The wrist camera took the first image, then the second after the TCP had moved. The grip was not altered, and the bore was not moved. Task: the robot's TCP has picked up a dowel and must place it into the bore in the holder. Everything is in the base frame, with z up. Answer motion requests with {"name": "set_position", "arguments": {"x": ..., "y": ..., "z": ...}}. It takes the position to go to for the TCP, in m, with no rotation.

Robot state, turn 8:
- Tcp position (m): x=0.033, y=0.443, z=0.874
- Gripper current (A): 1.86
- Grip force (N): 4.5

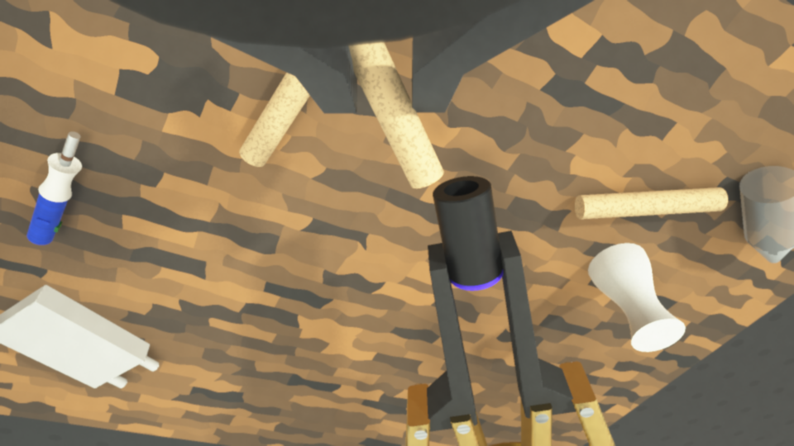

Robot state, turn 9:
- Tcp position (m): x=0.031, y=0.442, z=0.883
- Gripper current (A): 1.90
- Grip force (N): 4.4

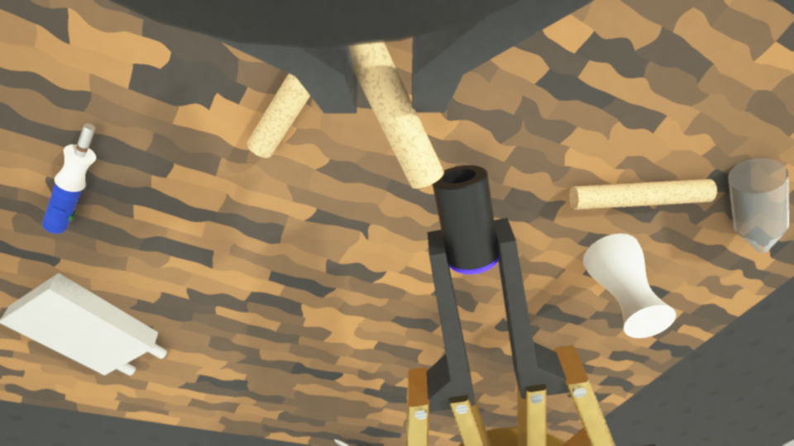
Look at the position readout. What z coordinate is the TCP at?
0.883
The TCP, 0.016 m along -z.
{"name": "set_position", "arguments": {"x": 0.031, "y": 0.442, "z": 0.867}}
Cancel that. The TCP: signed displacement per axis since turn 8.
x=-0.002, y=-0.001, z=0.009
